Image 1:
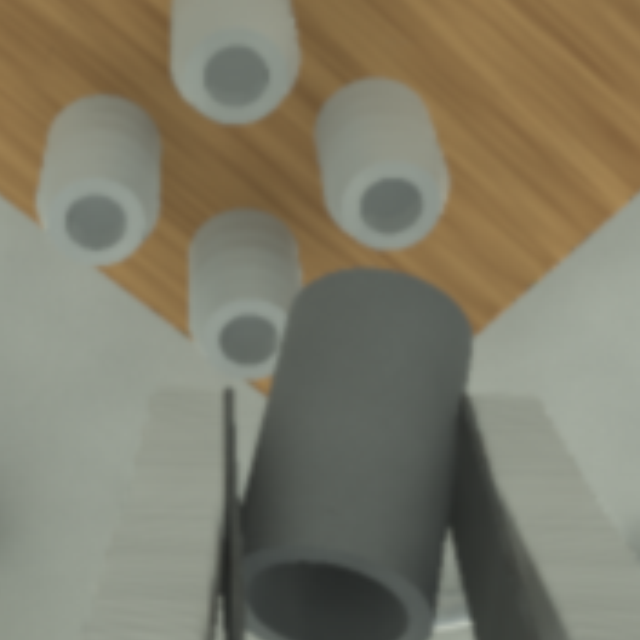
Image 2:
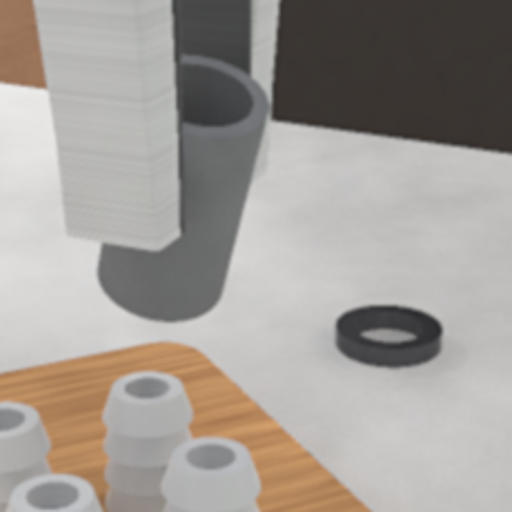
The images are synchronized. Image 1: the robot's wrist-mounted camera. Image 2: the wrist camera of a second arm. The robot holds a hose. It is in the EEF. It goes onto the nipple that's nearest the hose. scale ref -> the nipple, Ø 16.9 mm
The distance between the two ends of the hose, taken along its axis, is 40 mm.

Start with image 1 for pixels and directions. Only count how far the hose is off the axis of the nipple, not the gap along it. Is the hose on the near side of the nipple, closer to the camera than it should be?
No

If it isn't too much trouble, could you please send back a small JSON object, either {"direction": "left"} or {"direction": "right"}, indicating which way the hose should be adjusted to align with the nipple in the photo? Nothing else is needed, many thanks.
{"direction": "right"}

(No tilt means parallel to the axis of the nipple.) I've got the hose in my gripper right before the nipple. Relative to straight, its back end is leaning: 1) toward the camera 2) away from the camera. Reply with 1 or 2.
2

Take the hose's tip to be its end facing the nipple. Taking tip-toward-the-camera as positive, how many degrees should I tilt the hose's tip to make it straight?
-14.1 degrees

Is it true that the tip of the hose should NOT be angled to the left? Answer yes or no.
no

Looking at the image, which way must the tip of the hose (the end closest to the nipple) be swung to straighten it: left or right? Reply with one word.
left
